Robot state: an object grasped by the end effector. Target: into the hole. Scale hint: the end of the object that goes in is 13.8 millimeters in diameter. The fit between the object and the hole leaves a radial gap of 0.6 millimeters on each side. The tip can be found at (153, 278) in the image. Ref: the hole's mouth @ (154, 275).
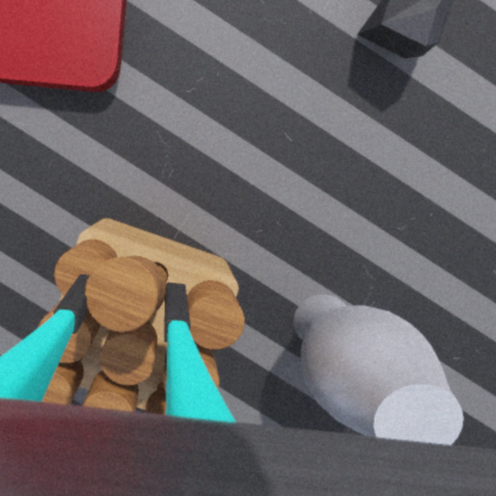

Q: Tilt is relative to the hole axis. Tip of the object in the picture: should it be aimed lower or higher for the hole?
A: higher

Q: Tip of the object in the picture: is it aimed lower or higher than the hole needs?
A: lower

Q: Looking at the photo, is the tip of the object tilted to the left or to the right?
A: To the right.

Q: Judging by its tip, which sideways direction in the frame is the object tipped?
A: Right

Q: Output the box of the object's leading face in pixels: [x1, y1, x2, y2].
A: [142, 266, 165, 290]

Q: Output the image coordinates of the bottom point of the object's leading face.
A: (153, 290)

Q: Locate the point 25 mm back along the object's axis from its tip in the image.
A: (145, 282)

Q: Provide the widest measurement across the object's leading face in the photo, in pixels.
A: 23

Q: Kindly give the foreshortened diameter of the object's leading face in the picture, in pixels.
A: 23

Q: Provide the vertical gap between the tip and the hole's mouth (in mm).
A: 10.9

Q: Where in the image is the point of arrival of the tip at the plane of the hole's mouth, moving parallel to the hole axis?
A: (155, 273)

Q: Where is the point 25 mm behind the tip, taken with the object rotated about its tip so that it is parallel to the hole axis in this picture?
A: (150, 293)
